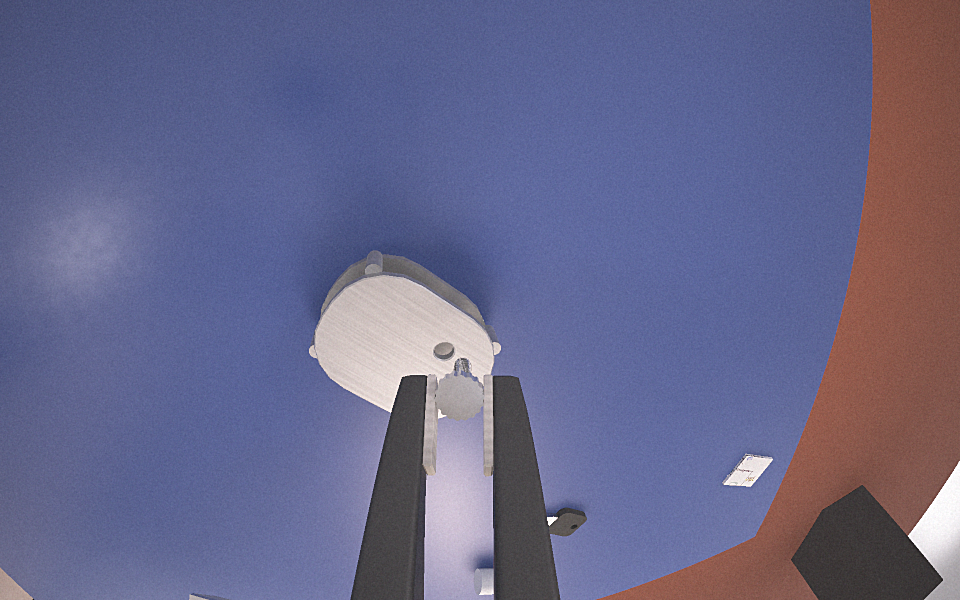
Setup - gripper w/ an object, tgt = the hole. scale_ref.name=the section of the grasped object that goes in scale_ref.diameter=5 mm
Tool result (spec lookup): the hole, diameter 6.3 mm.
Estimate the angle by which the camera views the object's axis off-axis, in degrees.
19°

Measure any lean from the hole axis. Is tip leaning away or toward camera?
away

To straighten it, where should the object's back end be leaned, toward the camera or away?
It should be leaned away from the camera.

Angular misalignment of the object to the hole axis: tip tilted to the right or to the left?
right

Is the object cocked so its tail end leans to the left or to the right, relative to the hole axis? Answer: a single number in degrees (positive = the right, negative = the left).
-7

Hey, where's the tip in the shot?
(462, 365)

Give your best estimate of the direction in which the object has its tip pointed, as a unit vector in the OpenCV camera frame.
[0.00, -0.19, 0.98]

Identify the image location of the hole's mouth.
(444, 351)

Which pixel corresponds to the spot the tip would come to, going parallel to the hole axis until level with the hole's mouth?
(457, 344)

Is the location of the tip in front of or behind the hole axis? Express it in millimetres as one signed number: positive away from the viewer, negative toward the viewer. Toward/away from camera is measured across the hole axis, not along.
-1.7

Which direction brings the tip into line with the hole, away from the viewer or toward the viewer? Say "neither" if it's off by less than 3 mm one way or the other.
neither

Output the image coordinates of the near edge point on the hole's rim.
(442, 343)

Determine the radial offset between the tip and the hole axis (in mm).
4.9 mm
